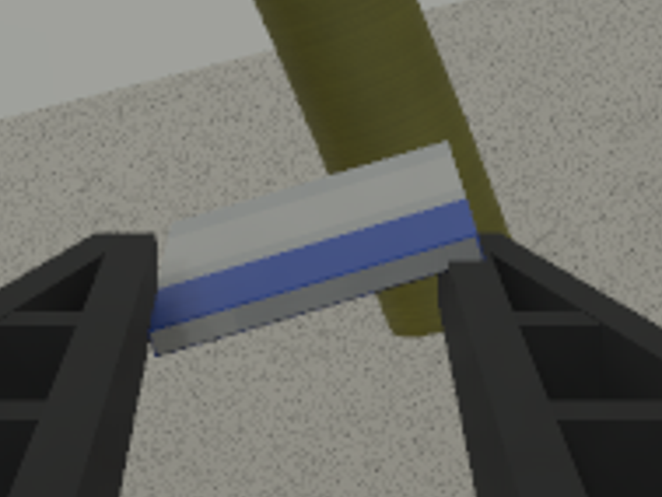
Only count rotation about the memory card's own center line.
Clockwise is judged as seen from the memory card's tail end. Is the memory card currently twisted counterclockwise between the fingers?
yes
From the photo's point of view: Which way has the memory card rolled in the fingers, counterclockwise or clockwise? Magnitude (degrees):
17° counterclockwise
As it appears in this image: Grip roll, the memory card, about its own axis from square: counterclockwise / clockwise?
counterclockwise
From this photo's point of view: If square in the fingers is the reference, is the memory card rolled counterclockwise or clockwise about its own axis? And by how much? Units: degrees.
17° counterclockwise
